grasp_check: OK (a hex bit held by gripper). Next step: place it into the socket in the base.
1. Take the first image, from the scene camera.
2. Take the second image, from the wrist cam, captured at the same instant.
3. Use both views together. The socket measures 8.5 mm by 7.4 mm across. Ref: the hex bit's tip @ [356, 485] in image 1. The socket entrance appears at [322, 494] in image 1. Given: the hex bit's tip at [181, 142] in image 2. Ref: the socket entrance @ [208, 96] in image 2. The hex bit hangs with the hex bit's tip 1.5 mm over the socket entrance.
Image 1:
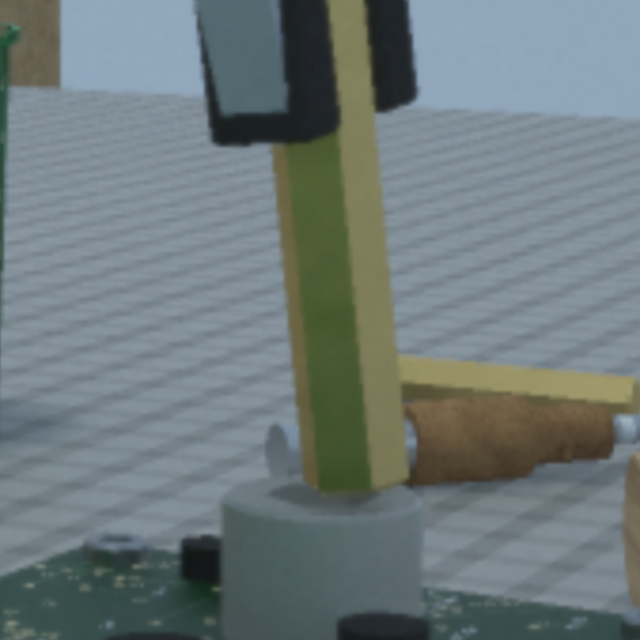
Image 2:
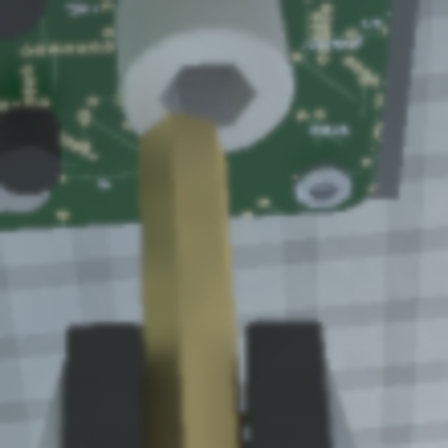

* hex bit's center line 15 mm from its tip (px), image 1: [336, 277]
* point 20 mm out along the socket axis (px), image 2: [231, 272]
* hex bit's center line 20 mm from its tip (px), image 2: [189, 305]
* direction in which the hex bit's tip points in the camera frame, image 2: [-0.04, -0.60, 0.80]
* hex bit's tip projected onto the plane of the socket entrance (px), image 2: [179, 130]
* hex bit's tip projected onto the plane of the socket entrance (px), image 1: [356, 506]

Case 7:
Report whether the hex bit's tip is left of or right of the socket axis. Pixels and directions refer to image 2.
left

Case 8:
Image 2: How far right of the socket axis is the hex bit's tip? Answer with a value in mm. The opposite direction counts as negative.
-2.7

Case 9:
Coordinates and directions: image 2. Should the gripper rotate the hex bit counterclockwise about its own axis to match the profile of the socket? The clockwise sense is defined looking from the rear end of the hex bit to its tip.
yes

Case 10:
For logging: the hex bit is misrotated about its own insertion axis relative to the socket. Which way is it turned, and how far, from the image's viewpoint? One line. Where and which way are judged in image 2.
clockwise 17 degrees

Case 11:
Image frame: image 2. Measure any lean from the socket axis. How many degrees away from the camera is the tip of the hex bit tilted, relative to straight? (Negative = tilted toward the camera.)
6°

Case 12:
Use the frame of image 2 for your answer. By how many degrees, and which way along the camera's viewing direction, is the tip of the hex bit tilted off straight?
6° away from the camera

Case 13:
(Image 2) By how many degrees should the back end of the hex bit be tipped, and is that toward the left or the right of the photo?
2°, toward the right.

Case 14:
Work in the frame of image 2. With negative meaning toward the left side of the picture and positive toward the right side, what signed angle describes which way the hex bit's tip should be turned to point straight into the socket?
-2°

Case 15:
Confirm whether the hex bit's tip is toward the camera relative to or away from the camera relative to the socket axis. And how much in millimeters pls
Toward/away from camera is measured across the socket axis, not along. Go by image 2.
3.5 mm away

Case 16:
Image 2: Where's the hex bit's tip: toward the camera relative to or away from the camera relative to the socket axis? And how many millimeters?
3.5 mm away

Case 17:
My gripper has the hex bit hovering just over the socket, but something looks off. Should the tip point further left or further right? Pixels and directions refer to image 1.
Further left.

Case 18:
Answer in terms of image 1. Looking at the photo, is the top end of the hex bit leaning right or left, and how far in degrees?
Left, 6°
